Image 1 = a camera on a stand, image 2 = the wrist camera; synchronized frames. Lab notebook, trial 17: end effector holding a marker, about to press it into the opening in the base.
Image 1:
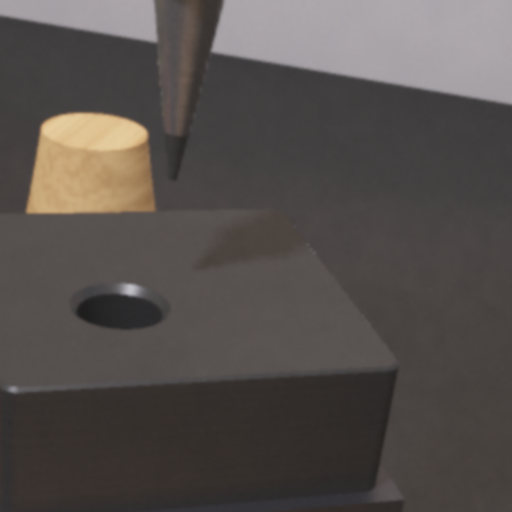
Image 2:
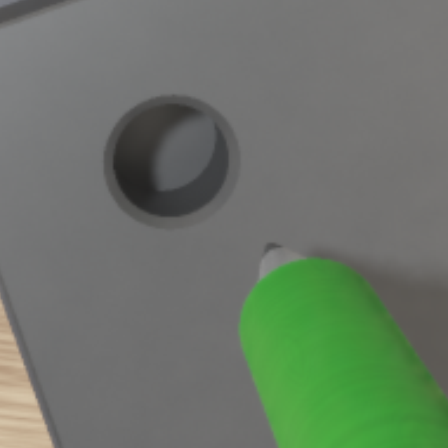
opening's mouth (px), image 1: (120, 305)
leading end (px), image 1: (172, 179)
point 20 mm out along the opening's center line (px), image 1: (124, 221)
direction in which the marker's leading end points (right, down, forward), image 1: [-0.12, 0.82, 0.56]
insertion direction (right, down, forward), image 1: [-0.10, 0.82, 0.56]
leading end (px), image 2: (270, 248)
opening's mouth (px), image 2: (171, 162)
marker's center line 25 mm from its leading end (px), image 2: (292, 291)
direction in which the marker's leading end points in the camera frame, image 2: [0.06, -0.26, 0.96]
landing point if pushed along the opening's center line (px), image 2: (252, 214)
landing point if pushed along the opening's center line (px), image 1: (165, 284)
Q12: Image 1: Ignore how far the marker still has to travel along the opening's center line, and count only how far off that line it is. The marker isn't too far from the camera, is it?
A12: Yes, it is.
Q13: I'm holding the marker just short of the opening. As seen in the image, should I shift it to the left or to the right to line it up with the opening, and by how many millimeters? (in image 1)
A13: To the left, 9.9 mm
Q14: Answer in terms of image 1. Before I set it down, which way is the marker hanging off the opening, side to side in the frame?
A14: Right
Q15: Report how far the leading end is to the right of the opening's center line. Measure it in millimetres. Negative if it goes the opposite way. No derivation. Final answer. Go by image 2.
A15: 13.5
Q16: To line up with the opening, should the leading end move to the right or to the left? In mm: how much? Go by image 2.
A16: left, 13.5 mm
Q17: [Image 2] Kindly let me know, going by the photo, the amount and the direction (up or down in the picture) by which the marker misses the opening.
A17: Down, 8.6 mm
